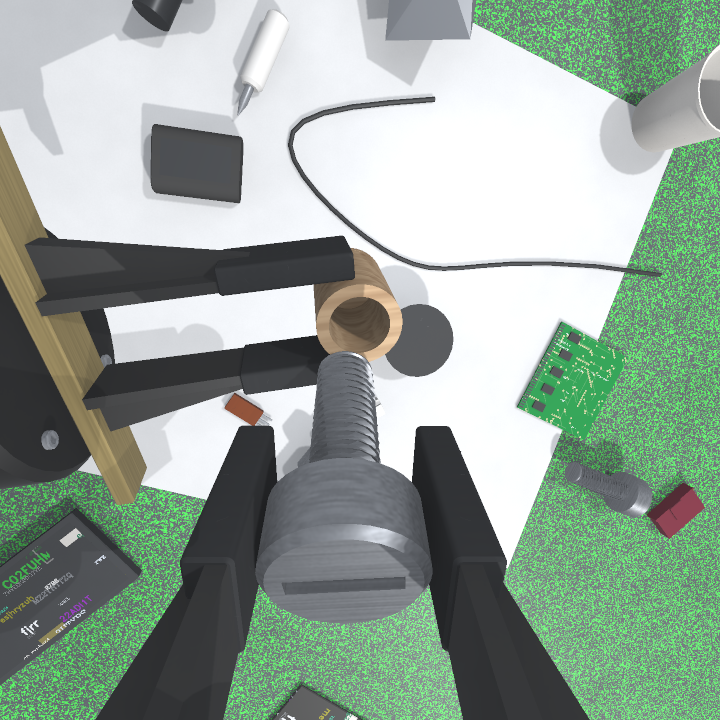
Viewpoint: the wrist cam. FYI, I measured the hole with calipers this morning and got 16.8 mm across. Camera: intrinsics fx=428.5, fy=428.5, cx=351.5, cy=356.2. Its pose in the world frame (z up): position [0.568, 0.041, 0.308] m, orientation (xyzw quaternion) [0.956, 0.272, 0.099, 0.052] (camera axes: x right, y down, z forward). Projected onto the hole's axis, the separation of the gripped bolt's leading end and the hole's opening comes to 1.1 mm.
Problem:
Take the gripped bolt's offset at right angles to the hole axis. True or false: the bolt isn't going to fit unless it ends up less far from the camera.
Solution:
True
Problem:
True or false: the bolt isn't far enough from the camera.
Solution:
False
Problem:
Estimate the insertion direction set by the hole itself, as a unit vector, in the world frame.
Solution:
[-0.14, 0.32, -0.94]
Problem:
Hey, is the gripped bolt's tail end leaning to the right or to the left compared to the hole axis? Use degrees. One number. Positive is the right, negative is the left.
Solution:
-6
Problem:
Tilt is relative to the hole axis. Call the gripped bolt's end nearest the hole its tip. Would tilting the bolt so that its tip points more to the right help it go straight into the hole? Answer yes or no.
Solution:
no
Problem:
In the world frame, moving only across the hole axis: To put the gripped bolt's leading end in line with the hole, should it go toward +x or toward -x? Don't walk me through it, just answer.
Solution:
-x
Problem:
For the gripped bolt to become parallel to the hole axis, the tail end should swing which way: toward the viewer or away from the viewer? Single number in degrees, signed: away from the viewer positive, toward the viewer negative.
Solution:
-4
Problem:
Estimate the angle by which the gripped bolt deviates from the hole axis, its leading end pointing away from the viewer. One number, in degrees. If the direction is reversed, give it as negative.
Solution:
-4
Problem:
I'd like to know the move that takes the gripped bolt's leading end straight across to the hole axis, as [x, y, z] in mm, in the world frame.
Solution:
[-4.3, 13.0, 5.1]
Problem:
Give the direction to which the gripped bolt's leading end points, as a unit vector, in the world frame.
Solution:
[-0.12, 0.44, -0.89]
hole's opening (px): x=359, y=325
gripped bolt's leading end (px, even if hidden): x=345, y=372
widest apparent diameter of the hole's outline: 62 px
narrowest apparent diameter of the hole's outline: 55 px
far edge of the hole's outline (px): x=364, y=352
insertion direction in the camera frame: [-0.10, -0.49, 0.87]
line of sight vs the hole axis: 26°
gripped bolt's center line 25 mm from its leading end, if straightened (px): x=354, y=428
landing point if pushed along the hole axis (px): x=344, y=370
